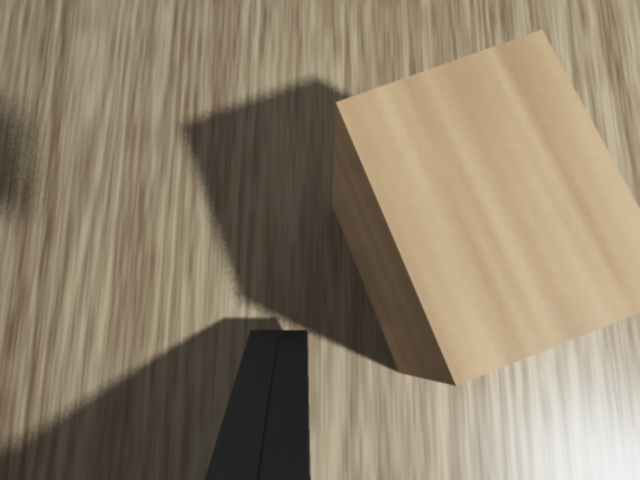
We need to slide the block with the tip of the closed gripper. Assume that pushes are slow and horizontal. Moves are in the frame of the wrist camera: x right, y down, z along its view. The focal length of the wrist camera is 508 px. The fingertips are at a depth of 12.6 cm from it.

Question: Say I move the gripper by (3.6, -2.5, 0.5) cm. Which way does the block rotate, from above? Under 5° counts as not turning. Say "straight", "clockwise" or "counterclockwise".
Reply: clockwise

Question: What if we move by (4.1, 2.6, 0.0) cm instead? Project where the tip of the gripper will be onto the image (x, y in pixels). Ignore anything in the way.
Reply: (444, 444)

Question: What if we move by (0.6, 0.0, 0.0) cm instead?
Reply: (305, 337)

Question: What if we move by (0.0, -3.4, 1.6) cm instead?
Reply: (284, 202)

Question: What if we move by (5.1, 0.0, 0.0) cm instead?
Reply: (488, 337)
